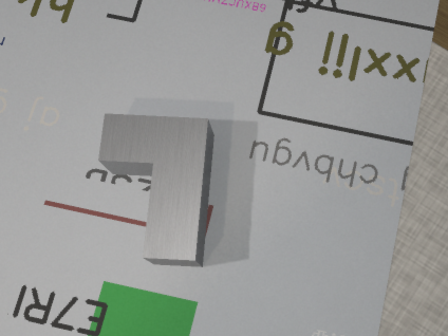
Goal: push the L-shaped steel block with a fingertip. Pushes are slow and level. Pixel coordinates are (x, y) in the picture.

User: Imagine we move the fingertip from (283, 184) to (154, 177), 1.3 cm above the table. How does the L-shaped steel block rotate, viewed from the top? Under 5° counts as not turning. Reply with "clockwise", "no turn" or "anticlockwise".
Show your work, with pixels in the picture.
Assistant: In the picture, it goes mostly left.
The center of mass is at (168, 179).
The push's line passes through the center of mass.
Pushing left, through the center of mass, slides it with almost no turn.
Answer: no turn
